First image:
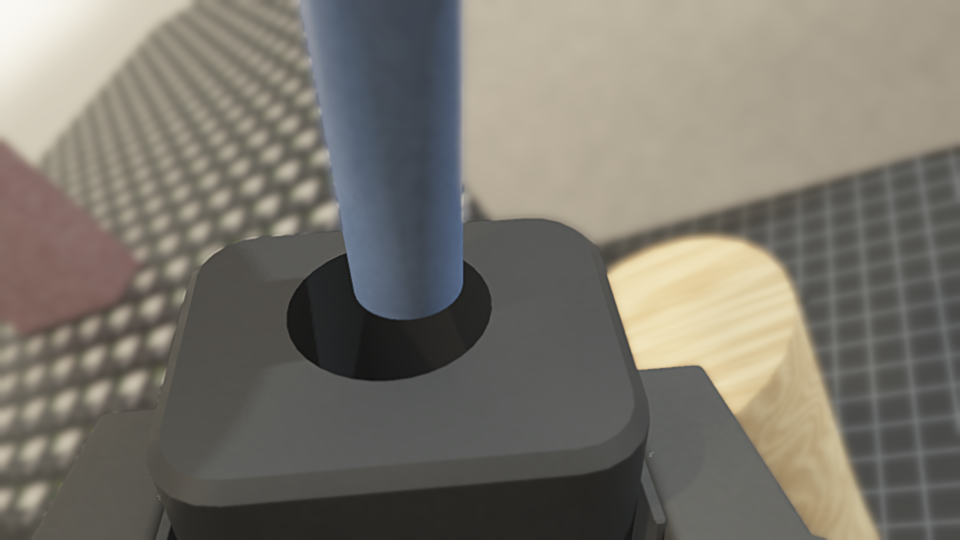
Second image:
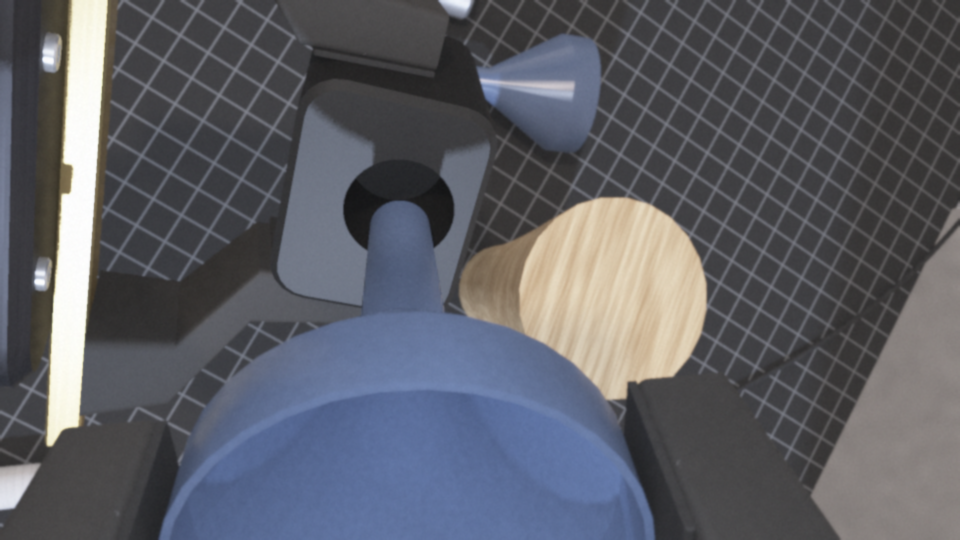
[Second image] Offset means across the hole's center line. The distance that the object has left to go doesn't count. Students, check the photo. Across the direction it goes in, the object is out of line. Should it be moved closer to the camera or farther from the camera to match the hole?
Closer

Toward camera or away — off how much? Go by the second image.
1.9 mm away from the camera.

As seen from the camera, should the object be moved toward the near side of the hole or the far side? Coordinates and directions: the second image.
near
